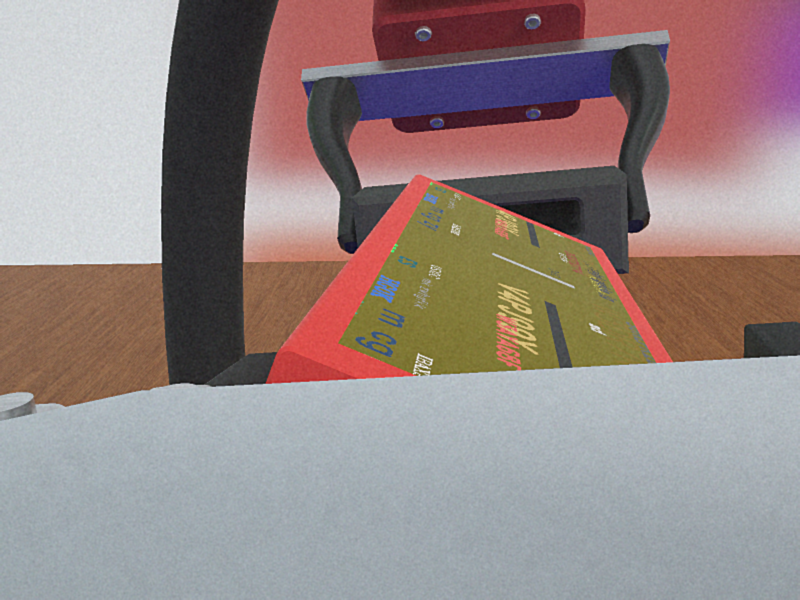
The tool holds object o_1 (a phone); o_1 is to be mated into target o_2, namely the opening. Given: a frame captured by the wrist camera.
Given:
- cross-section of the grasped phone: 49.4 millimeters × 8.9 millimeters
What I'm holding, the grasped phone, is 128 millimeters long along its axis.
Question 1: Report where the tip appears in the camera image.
[503, 227]
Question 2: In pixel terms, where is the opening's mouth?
[487, 224]
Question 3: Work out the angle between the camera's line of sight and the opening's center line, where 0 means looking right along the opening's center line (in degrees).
10
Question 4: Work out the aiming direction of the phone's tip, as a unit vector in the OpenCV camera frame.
[0.11, -0.27, 0.96]
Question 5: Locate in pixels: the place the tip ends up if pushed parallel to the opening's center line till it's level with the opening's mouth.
[502, 212]
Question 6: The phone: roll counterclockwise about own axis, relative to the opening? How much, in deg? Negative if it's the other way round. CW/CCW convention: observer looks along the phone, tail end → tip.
-27
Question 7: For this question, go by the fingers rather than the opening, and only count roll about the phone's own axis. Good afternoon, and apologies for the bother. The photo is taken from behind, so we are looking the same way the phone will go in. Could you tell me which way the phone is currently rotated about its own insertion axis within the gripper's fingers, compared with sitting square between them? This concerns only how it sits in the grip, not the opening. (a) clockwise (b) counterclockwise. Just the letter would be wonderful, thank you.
a
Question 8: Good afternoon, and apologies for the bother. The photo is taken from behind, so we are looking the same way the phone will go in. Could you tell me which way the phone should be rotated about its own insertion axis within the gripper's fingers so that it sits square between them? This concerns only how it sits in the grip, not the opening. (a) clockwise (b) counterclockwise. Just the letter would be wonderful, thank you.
b
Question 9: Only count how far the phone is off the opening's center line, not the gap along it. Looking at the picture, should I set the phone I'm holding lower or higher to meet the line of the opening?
lower
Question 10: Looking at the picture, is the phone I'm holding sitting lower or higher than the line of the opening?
higher
